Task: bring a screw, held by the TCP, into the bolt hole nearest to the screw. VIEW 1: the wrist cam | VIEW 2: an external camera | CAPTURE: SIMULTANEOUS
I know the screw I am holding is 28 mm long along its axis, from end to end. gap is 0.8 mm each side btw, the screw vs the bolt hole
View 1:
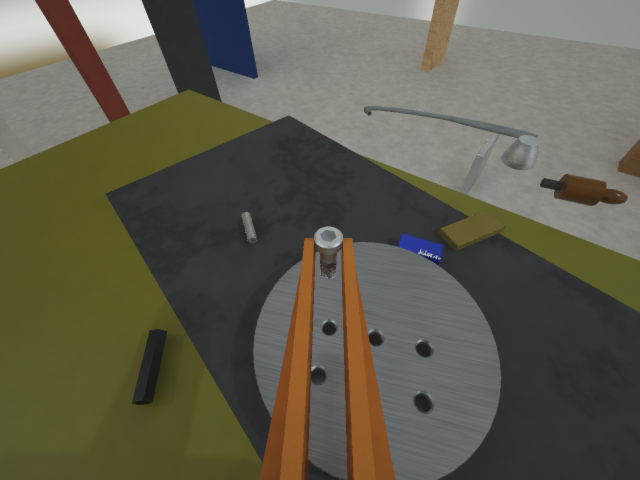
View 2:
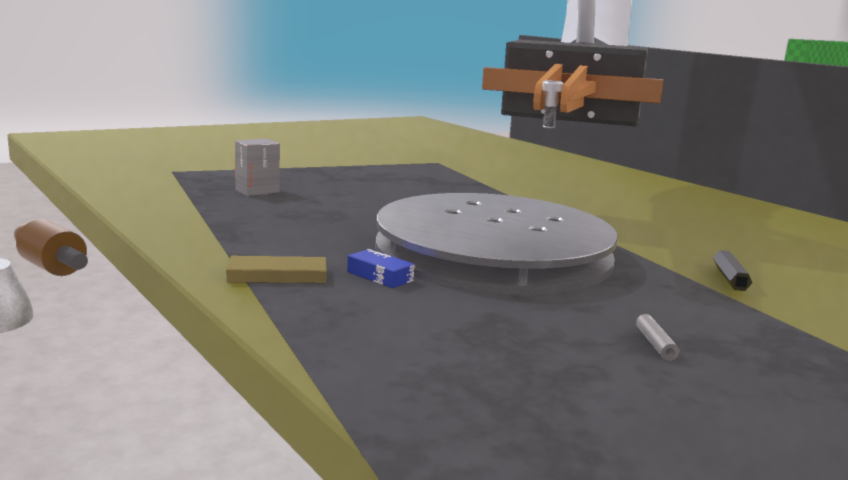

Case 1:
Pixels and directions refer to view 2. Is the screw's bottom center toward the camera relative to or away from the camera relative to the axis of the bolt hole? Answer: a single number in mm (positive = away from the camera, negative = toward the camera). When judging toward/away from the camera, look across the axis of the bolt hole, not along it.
0
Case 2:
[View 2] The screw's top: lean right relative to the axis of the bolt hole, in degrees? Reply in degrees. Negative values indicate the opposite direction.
-1
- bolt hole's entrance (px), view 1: (329, 327)
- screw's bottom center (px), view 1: (328, 272)
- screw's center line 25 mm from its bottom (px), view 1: (328, 239)
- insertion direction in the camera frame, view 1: [0.03, 0.65, 0.76]
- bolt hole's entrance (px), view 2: (537, 228)
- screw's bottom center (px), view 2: (548, 126)
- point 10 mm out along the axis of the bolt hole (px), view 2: (539, 213)
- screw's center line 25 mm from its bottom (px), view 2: (552, 85)
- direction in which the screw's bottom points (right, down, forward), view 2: [-0.04, 0.95, 0.30]
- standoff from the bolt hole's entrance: 66 mm
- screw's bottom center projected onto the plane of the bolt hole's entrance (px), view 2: (537, 228)
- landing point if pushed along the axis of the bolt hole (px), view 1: (329, 327)
